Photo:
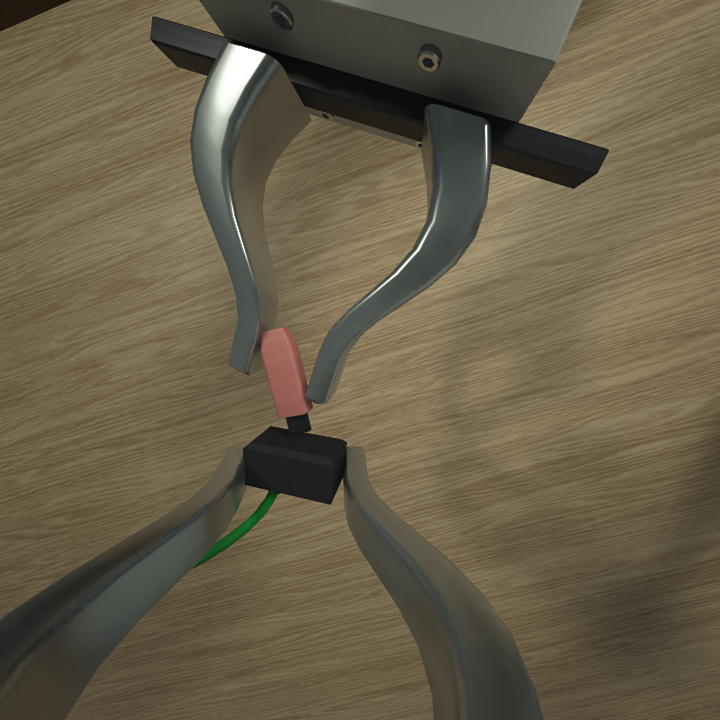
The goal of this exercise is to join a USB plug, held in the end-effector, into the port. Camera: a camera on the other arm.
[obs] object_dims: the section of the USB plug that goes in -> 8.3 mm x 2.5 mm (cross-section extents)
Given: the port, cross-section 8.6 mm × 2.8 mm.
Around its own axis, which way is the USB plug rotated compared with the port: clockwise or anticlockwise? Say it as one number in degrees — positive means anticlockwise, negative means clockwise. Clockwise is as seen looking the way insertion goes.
2.1

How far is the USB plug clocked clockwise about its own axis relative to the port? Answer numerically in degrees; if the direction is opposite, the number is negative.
-2.1
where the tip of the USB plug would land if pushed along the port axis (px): (300, 443)
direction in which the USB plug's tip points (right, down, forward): [0.22, 0.97, 0.10]
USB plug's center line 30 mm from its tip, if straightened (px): (304, 348)
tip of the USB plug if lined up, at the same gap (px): (278, 427)

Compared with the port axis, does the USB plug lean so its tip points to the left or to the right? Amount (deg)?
right, 16.0°

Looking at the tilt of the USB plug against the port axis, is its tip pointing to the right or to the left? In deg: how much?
right, 16.0°
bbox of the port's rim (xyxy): [267, 434, 289, 441]

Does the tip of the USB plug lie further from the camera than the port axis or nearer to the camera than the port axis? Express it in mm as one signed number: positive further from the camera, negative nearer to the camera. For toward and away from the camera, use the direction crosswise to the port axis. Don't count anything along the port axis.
-4

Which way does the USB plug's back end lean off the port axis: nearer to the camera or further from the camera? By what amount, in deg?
further, 9.7°

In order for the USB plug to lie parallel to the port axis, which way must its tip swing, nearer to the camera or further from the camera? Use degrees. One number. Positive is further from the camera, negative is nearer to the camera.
9.7

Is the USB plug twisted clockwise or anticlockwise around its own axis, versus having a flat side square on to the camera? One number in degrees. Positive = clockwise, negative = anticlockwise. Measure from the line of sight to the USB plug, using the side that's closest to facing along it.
26.6
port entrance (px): (278, 438)
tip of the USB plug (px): (300, 431)
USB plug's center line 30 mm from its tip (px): (279, 349)
